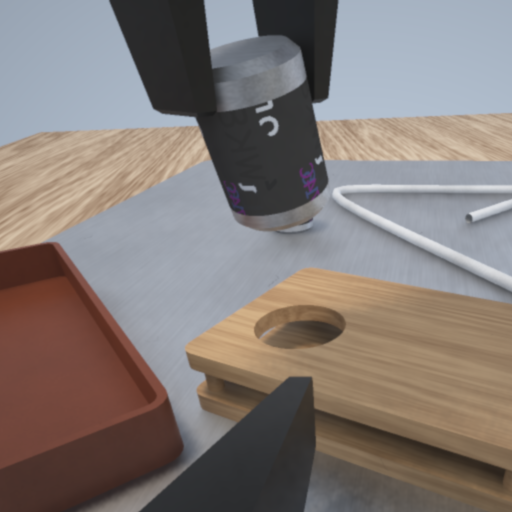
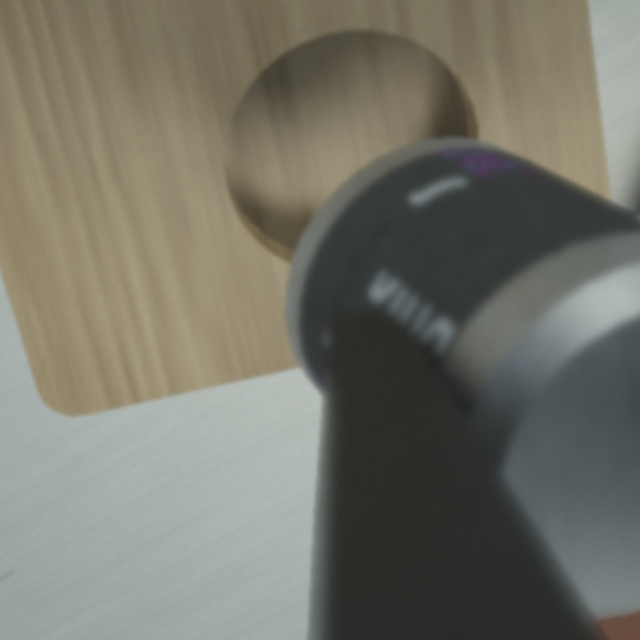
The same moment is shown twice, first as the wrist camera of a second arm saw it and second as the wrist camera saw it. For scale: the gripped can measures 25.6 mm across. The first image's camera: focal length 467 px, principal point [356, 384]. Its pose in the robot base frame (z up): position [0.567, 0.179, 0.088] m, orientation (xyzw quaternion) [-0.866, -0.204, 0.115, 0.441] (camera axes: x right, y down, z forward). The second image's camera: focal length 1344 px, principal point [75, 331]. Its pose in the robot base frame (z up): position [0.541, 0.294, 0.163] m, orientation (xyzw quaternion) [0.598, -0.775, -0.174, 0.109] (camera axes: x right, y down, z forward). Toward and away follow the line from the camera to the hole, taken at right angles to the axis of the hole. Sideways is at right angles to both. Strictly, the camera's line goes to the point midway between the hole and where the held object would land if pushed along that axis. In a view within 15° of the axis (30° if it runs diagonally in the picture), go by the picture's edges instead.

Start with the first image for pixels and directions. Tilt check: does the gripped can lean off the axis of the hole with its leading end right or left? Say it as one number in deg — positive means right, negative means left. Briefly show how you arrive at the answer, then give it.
Leading end at [283, 209]
30 mm back along its center line: [244, 75]
If it were straight, that would be at [269, 68]
The difference has a component of 24.7 px left
At about 4.69 px/mm, that's 24.7 / 4.69 = 5.3 mm
Its rear end leans asin(5.3 / 30) = 10° that way, so its leading end points right
=> 10
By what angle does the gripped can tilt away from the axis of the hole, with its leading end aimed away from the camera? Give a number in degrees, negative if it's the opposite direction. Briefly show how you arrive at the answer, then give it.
If it were straight, the gripped can would be seen about 75° from end-on
It's seen about 65° from end-on
Its rear end leans 75 - 65 = 10° towards the camera, so its leading end points away from the camera
=> 10
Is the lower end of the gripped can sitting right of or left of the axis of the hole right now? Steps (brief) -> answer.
Leading end at [283, 209], hole at [300, 325]
Gap along the axis ≈ 33.9 mm
Pushed straight in, it lands at [296, 325]
Its miss has a component of 3.8 px left
Scale that way ≈ 3.35 px/mm
Offset = 3.8 / 3.35 = 1.1 mm
=> left
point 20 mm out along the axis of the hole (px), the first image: [293, 261]
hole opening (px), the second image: [351, 157]
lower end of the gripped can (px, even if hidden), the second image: [418, 278]
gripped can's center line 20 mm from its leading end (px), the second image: [540, 371]
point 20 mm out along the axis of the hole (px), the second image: [382, 216]
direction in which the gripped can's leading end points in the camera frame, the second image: [-0.21, -0.37, 0.91]
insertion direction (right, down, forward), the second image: [0.04, -0.40, 0.92]
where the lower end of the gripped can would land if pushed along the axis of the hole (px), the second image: [357, 165]
